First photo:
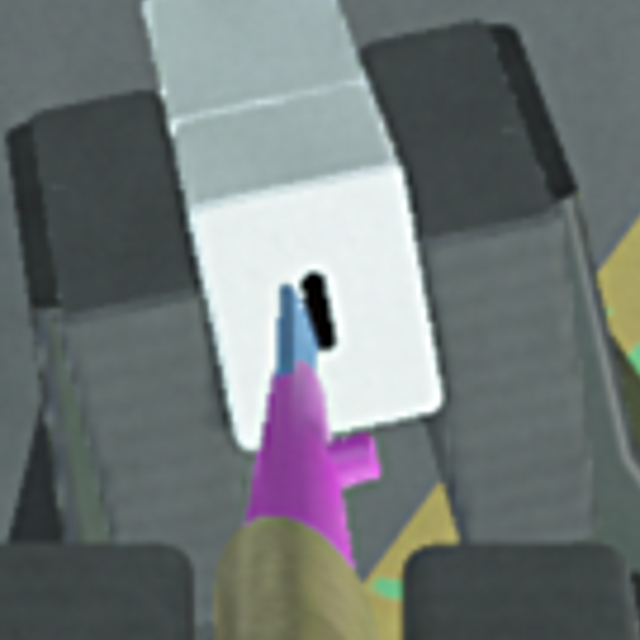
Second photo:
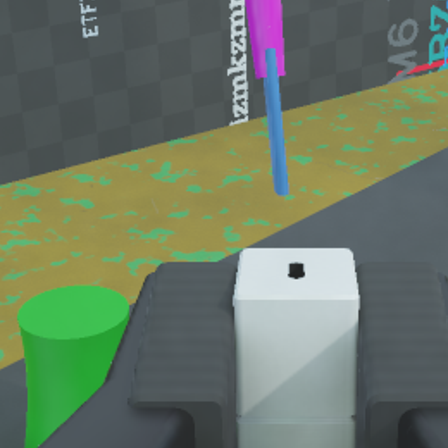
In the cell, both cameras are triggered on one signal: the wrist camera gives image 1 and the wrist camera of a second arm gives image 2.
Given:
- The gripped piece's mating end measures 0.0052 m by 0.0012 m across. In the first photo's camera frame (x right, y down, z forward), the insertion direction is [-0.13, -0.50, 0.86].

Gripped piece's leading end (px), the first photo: (297, 320)
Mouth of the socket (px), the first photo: (318, 312)
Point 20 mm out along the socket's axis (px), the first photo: (361, 460)
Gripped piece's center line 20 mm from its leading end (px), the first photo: (297, 441)
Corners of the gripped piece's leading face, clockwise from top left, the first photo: (274, 284), (293, 278), (320, 356), (301, 362)
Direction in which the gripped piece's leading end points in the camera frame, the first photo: [-0.02, -0.40, 0.91]
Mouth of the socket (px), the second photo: (296, 270)
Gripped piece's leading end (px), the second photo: (281, 192)
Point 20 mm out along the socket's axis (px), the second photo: (296, 89)
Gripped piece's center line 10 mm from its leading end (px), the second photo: (272, 102)
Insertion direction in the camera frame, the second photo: [0.00, 0.94, 0.35]
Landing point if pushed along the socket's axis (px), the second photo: (281, 260)
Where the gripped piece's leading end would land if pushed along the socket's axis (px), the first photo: (282, 266)
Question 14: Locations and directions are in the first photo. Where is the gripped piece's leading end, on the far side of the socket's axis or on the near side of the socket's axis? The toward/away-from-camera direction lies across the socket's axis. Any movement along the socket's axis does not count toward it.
Near side
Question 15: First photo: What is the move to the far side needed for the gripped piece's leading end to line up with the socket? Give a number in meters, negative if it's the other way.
0.004
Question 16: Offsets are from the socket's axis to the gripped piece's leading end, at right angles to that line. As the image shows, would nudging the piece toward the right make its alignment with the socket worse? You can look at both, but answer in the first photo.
No
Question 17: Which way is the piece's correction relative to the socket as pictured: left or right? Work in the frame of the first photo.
Right
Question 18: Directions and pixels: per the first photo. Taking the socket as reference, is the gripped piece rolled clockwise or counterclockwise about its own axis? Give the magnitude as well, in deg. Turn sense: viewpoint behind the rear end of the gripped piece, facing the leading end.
Counterclockwise, 8°
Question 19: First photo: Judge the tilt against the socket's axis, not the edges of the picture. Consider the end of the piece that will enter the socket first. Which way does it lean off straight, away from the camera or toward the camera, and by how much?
Away from the camera, 8°
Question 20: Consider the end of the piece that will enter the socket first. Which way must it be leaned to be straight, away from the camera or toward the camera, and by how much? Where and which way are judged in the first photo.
Toward the camera, 8°
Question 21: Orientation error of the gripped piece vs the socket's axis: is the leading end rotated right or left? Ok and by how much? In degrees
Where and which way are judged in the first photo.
Right, 5°
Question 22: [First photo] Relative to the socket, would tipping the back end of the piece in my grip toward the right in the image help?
Yes
